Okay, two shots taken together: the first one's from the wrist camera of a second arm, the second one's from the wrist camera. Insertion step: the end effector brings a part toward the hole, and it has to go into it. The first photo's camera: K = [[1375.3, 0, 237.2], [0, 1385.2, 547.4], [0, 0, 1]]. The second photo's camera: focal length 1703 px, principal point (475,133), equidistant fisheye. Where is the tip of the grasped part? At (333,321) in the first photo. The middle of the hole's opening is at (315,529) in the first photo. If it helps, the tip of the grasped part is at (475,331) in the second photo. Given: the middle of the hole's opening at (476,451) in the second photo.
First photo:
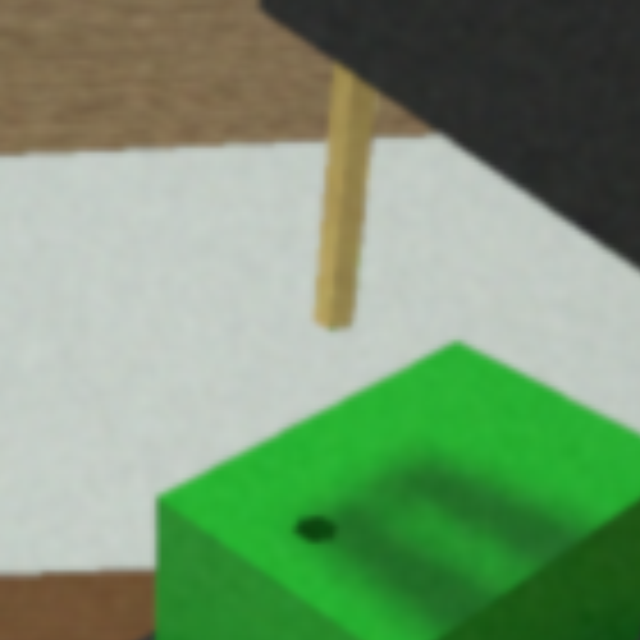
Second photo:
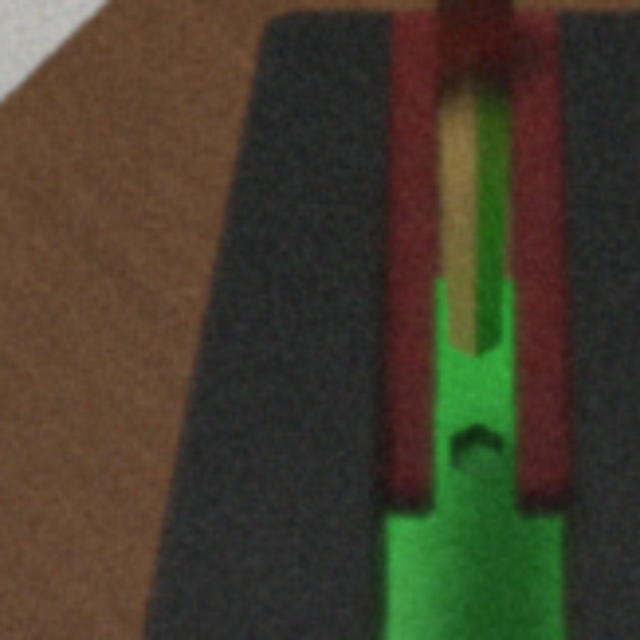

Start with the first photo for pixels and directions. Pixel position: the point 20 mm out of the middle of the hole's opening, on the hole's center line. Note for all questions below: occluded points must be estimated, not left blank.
(332,352)

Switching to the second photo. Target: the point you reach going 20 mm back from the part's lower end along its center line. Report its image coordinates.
(475,183)

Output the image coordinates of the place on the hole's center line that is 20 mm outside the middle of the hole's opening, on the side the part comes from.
(476,351)

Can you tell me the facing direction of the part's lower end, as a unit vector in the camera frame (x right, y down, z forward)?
[0.00, 0.49, 0.87]

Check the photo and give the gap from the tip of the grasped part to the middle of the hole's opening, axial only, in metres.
0.023

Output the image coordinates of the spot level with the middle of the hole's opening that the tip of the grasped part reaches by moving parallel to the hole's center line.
(475,450)

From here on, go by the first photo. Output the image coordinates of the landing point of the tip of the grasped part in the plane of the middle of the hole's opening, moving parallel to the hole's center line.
(314,529)

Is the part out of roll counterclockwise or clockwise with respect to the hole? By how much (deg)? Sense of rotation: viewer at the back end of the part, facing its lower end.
1° counterclockwise

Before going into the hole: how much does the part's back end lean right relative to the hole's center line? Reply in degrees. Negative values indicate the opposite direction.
0
